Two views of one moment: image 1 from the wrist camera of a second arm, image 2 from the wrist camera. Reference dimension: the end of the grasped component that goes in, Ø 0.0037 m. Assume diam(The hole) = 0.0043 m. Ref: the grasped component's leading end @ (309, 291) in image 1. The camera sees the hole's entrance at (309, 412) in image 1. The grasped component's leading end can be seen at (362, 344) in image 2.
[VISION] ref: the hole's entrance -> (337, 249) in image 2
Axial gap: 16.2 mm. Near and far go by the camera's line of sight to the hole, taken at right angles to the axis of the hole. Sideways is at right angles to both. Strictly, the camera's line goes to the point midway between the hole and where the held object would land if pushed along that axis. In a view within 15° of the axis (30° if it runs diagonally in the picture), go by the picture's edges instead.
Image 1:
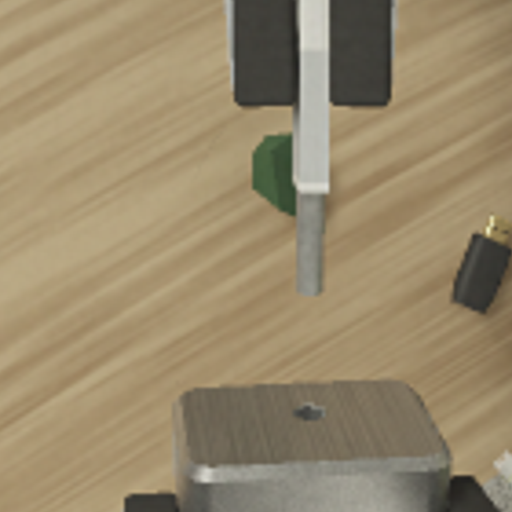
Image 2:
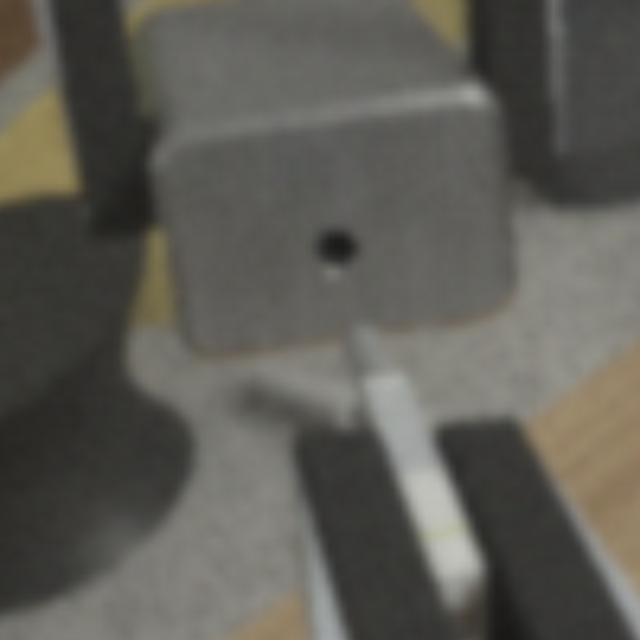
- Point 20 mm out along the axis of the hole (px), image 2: (367, 324)
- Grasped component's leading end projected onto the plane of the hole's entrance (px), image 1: (307, 400)
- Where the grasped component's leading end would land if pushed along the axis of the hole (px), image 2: (338, 283)
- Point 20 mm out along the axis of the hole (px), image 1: (312, 273)
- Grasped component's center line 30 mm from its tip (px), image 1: (310, 66)
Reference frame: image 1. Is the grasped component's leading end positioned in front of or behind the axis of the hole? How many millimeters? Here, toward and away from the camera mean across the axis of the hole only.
Behind, 3.6 mm
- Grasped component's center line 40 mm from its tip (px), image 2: (439, 553)
